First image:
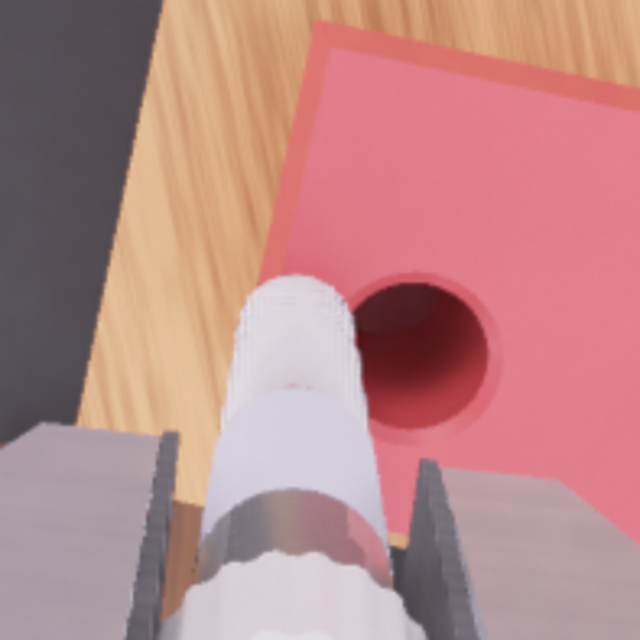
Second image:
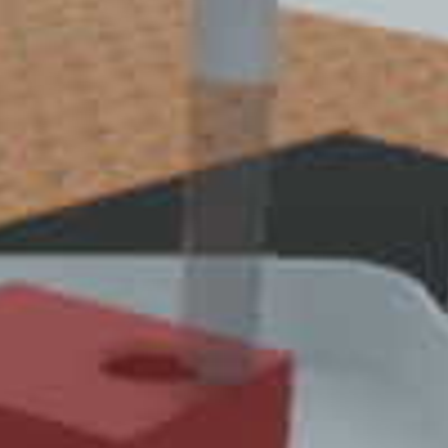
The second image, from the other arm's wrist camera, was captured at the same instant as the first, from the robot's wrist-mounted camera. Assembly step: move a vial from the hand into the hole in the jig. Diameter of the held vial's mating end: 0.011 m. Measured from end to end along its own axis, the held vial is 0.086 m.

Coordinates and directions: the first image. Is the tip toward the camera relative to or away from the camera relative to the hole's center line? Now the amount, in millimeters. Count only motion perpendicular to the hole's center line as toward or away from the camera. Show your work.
The first image: tip at (295, 330), hole at (413, 359)
The second image: tip at (217, 370), hole at (153, 362)
Let g be the gap along the axis, d the offset away from the first image's camera, and s the offset to the right in the first image
s ≈ -10.3 mm
In the first image it looks -6.1 mm out along the axis: 0.28 g + 0.95 d + 0.11 s = -6.1
In the second image it looks -0.8 mm out along the axis: 0.94 g + 0.34 d + 0.05 s = -0.8
Solving: g = 1.8 mm, d = -5.8 mm
So: 5.8 mm toward

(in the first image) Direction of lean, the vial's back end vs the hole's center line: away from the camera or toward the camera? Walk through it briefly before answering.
If it were straight, the vial would be seen about 14° from end-on
It's seen about 13° from end-on
Its back end leans 14 - 13 = 1° toward the camera, so its tip points away from the camera
So: toward

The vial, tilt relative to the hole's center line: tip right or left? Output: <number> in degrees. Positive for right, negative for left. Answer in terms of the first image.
1
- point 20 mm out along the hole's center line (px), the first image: (435, 423)
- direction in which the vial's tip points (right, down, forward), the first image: [0.04, -0.12, 0.99]
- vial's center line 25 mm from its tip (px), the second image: (225, 201)
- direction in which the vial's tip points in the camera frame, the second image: [-0.10, 0.86, 0.51]
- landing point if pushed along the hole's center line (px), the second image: (216, 382)
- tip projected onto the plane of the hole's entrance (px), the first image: (295, 325)

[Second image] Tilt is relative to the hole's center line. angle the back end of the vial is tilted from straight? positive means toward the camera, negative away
+2°

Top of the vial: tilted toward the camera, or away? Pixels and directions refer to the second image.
Toward
